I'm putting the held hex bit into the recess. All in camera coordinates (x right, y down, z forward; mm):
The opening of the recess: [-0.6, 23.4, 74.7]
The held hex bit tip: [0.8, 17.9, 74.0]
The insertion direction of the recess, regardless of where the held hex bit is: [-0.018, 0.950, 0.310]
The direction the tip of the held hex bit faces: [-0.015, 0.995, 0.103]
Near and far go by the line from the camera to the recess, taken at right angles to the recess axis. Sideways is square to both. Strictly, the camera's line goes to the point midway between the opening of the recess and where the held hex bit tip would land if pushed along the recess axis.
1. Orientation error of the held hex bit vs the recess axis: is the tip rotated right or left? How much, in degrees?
0°

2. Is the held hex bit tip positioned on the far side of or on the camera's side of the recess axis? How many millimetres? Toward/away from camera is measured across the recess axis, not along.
1 mm to the far side

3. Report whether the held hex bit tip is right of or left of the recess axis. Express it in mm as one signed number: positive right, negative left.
1

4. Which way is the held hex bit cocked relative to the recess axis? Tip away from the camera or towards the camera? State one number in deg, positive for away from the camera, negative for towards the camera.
-12
